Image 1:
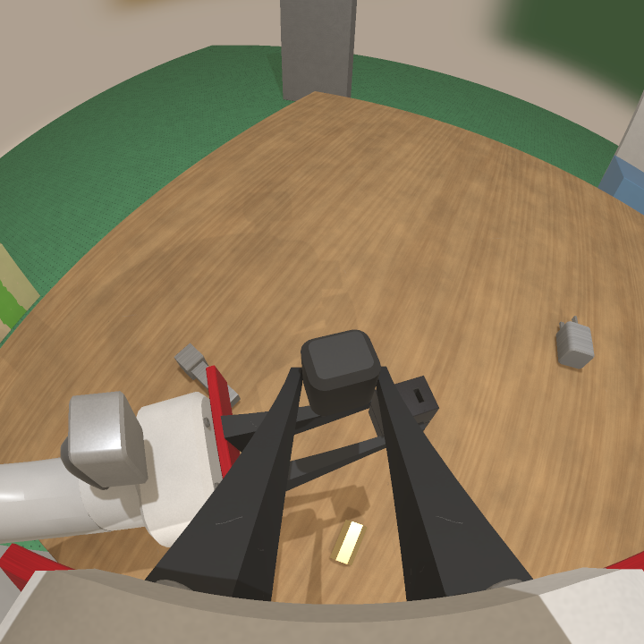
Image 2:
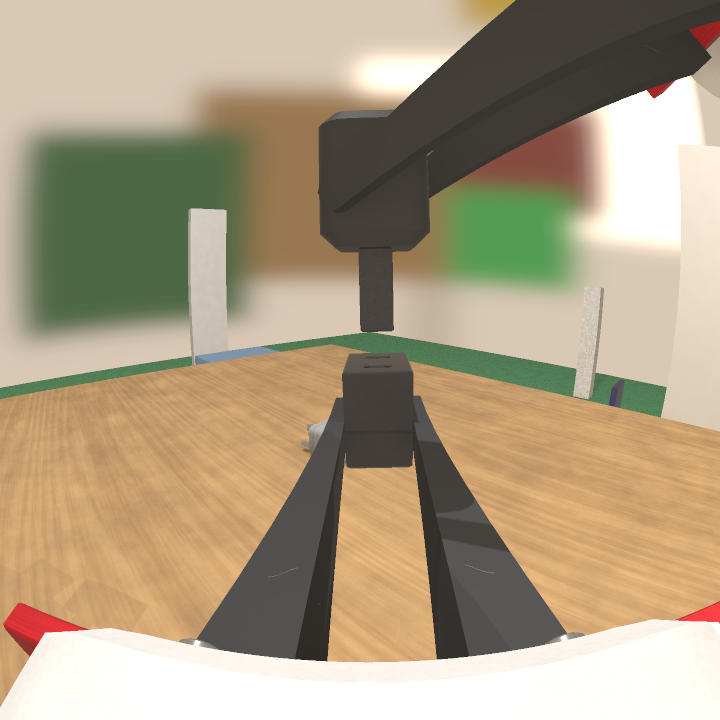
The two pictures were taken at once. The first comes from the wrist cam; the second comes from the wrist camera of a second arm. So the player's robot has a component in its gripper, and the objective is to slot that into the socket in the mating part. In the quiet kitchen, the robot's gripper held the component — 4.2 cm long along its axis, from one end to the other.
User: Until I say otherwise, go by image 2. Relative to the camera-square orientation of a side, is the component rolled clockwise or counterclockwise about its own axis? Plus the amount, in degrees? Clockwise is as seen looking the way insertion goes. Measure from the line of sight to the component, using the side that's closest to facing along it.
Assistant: 0°
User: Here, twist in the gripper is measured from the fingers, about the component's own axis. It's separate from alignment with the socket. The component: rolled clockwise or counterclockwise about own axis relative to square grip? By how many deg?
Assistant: counterclockwise, 17°
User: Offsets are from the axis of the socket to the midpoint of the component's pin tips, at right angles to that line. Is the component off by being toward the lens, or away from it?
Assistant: Toward the lens, 37.1 mm.
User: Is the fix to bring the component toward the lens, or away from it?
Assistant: Away from the lens, 37.1 mm.
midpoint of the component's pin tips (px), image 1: (335, 406)
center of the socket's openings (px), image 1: (407, 398)
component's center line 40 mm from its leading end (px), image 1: (340, 358)
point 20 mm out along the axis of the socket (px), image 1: (416, 379)
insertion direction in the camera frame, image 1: [-0.01, 0.60, 0.80]
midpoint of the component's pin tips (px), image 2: (376, 327)
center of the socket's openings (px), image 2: (377, 361)
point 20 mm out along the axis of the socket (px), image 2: (375, 295)
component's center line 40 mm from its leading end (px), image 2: (372, 137)
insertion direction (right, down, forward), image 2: [0.03, 0.97, 0.23]
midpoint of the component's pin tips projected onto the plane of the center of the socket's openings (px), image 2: (378, 398)
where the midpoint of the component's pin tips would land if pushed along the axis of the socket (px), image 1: (334, 420)
